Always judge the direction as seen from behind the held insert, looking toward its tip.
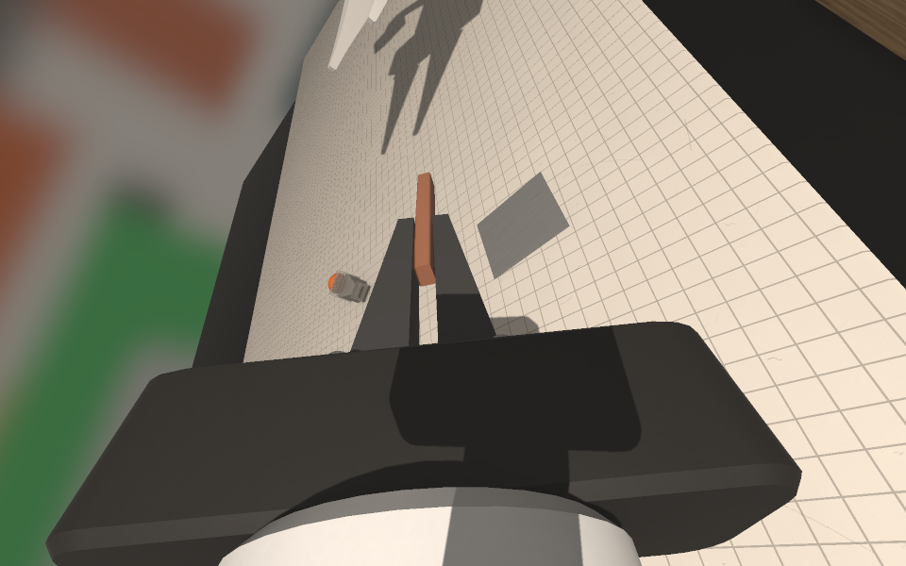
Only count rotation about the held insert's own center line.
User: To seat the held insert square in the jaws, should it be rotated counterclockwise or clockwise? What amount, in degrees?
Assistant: 9.7 degrees clockwise
